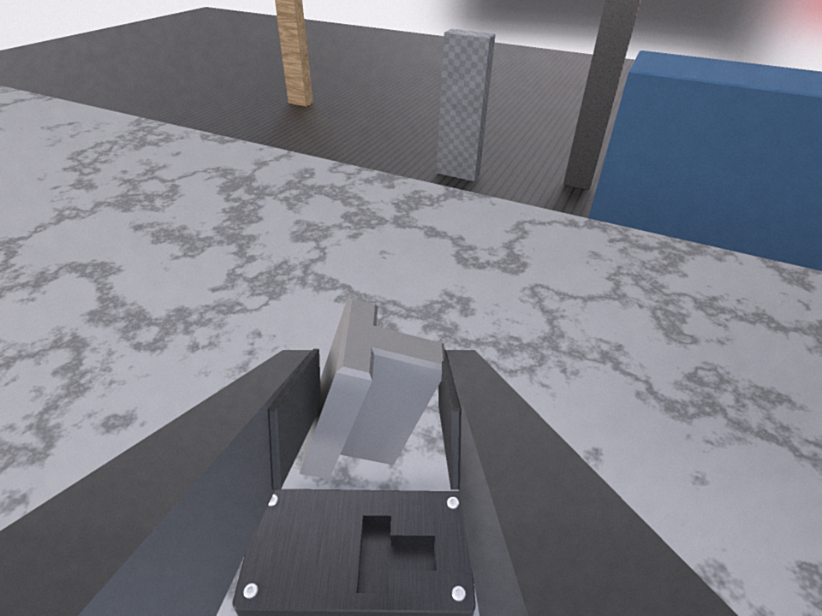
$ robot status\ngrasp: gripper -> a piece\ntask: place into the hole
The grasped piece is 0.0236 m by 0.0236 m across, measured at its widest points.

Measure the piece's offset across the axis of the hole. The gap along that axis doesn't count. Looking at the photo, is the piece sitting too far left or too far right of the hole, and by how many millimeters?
Too far left, 13 mm

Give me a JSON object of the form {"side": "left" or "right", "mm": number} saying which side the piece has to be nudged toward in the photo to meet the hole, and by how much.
{"side": "right", "mm": 13}

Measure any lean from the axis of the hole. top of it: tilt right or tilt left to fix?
left

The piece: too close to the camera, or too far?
Too close
